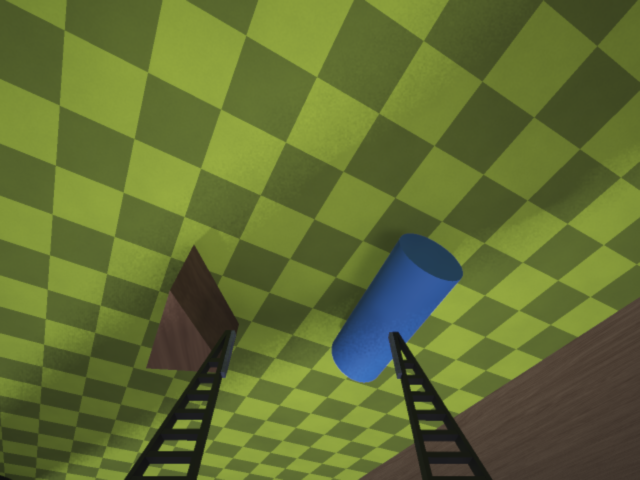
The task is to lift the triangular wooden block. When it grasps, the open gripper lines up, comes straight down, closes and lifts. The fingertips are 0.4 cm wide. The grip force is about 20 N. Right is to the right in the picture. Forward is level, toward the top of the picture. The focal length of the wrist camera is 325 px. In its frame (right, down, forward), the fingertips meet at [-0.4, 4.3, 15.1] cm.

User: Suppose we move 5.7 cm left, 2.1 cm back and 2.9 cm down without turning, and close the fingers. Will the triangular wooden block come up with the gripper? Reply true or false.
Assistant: true

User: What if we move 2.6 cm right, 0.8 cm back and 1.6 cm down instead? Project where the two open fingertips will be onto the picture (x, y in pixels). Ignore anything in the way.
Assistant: [295, 316] and [431, 317]

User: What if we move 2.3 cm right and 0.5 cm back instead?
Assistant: [286, 339] and [436, 340]

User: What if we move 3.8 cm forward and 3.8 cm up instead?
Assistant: [191, 353] and [425, 355]

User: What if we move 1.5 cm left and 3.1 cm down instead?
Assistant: [219, 285] and [350, 287]

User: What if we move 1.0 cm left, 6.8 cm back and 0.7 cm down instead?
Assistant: [238, 395] and [355, 396]

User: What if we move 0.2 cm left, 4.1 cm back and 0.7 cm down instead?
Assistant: [246, 370] and [373, 371]

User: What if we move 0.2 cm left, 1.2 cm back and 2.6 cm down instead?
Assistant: [244, 307] and [373, 309]
